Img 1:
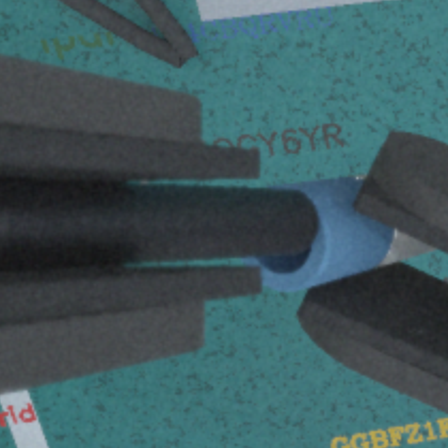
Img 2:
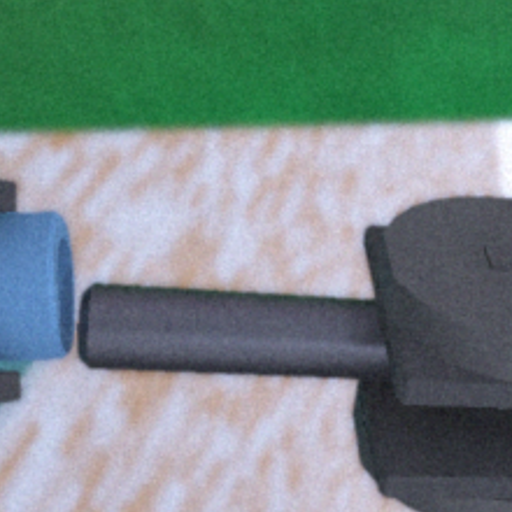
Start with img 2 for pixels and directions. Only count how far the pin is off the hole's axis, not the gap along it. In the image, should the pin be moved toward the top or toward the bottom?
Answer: Top

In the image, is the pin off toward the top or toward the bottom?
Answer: Bottom

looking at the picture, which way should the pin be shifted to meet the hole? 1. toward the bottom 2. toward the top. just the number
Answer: 2

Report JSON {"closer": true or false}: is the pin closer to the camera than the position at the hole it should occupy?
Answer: {"closer": true}

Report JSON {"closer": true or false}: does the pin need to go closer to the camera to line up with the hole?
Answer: {"closer": false}

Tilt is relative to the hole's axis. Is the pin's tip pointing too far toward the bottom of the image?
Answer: No

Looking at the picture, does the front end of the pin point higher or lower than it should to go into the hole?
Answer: higher

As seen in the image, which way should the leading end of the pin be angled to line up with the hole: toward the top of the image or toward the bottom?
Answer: bottom

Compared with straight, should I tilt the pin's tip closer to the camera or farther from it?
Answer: Farther from the camera.

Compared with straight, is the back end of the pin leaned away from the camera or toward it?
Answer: Away from the camera

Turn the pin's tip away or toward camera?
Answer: away
